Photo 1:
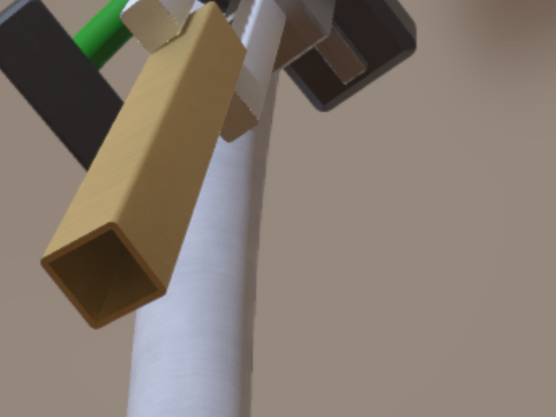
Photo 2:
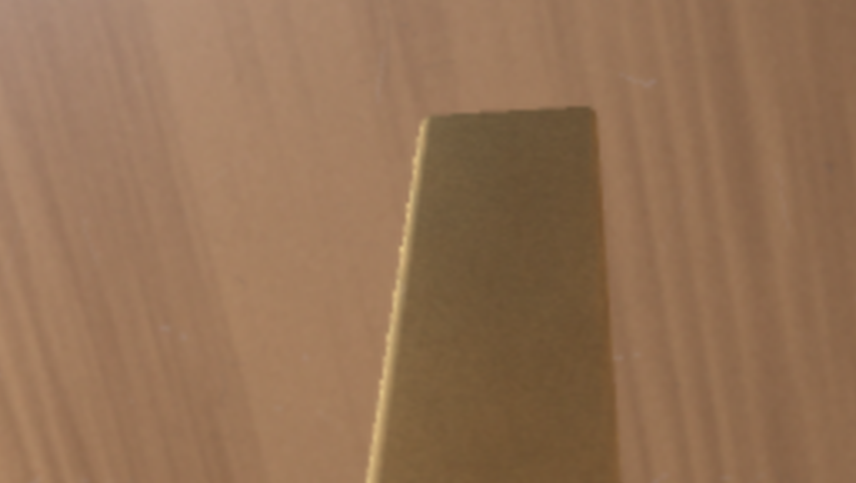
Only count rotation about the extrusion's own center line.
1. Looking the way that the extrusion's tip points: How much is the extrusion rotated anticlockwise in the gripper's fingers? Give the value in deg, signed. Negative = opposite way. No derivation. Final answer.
+6

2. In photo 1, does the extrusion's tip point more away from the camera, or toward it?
Toward

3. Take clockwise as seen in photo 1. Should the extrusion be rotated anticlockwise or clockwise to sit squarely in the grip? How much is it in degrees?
6° anticlockwise

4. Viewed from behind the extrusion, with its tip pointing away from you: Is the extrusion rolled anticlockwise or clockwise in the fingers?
Anticlockwise
